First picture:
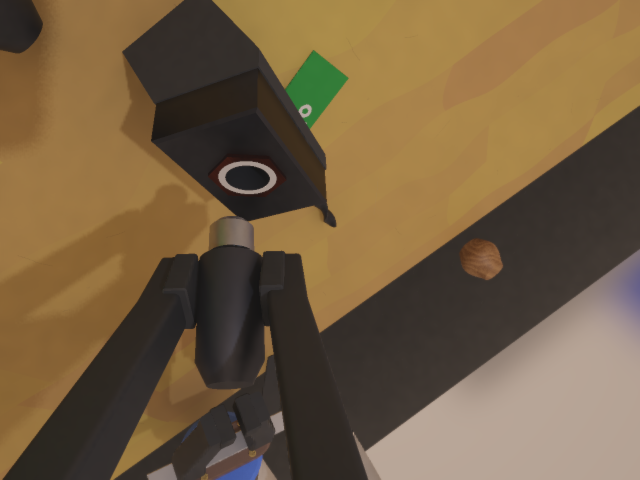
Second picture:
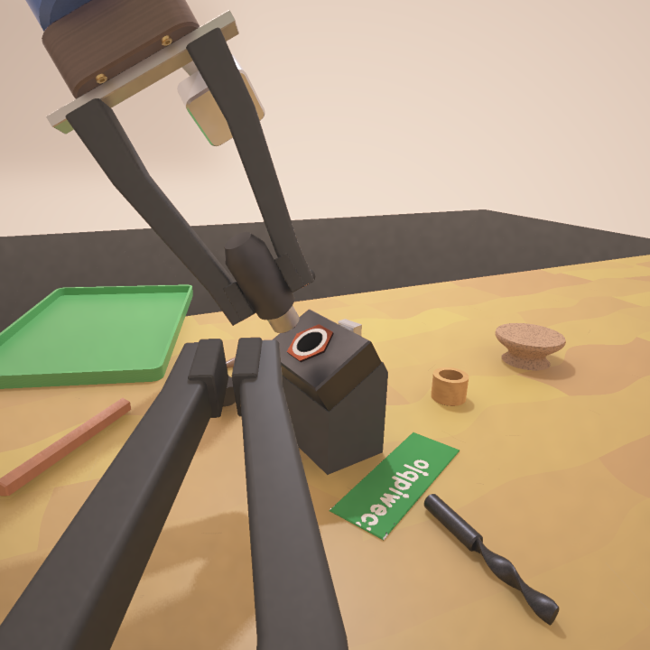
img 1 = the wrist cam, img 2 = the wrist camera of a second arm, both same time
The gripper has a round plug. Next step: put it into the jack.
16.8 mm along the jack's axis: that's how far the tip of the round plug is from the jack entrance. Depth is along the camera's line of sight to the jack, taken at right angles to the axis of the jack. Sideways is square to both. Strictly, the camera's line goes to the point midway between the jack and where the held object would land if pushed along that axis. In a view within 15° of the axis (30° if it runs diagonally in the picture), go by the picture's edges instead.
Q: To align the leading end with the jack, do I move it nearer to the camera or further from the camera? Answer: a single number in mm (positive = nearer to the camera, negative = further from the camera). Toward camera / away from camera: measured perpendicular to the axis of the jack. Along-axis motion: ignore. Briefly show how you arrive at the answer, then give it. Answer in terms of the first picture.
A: The first picture: leading end at (231, 223), jack at (247, 178)
The second picture: leading end at (287, 326), jack at (309, 341)
Let g be the gap along the axis, d the offset away from the first picture's camera, and s the offset to the right in the first picture
s ≈ -4.9 mm
In the first picture it looks 15.5 mm out along the axis: 0.83 g + 0.56 d + 0.01 s = 15.5
In the second picture it looks 12.8 mm out along the axis: 0.82 g - 0.56 d - 0.14 s = 12.8
Solving: g = 16.8 mm, d = 2.9 mm
Answer: 2.9
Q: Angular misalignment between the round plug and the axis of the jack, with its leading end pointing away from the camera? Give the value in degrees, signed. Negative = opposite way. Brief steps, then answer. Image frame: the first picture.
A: If it were straight, the round plug would be seen about 61° from end-on
It's seen about 62° from end-on
Its back end leans 62 - 61 = 1° further from the camera, so its leading end points nearer to the camera
Answer: -1
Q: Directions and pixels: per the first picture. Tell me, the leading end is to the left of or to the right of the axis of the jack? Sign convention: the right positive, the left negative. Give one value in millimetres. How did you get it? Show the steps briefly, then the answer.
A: Leading end at (231, 223), jack at (247, 178)
Gap along the axis ≈ 16.8 mm
Pushed straight in, it lands at (233, 182)
Its miss has a component of 14.0 px to the left
Scale that way ≈ 2.84 px/mm
Offset = 14.0 / 2.84 = 4.9 mm
Answer: -4.9
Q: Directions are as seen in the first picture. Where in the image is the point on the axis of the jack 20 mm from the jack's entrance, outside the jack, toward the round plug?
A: (246, 227)
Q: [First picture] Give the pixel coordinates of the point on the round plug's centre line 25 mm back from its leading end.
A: (231, 292)
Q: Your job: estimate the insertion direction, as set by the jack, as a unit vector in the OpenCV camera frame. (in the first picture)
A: [-0.05, -0.89, 0.45]
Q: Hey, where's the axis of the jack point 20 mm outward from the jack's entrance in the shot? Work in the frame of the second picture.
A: (293, 314)
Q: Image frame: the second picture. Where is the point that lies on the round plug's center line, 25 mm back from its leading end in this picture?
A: (266, 289)
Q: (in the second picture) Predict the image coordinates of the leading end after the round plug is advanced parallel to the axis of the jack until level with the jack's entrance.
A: (301, 348)
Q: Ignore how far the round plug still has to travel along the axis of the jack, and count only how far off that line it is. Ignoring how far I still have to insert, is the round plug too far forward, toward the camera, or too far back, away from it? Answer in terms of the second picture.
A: It's too far forward.
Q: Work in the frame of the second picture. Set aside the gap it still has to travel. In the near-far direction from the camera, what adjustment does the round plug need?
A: Move it farther from the camera.
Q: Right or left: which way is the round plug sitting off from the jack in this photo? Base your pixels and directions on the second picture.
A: left
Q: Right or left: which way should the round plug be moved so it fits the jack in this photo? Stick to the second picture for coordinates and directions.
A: right
